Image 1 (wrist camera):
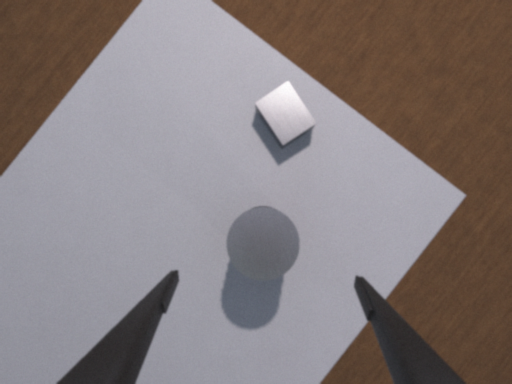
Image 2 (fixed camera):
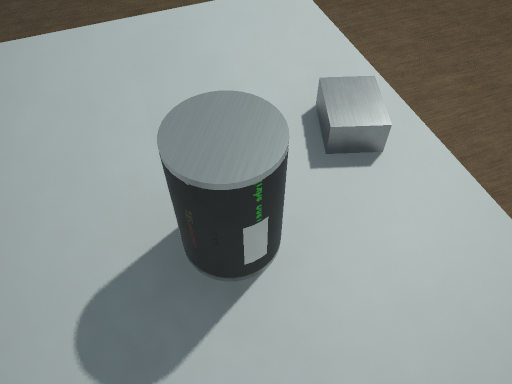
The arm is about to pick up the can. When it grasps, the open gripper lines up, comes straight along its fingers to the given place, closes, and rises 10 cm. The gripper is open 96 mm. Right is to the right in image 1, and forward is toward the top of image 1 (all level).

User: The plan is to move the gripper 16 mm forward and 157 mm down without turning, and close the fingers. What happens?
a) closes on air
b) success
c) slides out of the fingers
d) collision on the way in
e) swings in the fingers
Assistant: b

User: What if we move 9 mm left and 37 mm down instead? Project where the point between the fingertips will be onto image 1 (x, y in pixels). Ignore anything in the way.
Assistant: (252, 264)

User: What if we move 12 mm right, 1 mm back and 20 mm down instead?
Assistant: (285, 272)

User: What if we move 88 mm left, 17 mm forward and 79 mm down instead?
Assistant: (157, 232)

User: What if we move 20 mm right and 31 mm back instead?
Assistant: (302, 336)

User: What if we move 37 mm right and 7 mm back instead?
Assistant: (333, 291)

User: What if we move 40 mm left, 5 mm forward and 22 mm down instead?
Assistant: (202, 260)

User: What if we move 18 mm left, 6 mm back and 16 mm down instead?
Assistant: (235, 281)
